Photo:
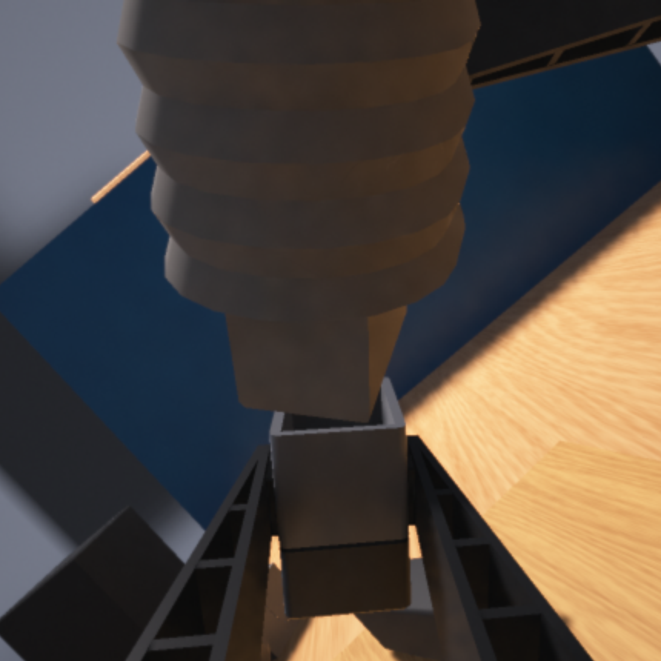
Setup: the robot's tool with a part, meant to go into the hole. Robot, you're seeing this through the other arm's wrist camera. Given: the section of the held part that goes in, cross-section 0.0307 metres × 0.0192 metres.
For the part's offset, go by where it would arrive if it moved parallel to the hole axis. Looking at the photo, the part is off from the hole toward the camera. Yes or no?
Yes
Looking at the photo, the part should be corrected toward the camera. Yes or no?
No
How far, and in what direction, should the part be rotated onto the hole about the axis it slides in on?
17 degrees counterclockwise
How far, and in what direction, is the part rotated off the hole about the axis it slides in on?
17 degrees clockwise
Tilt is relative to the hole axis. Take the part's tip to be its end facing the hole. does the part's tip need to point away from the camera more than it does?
no
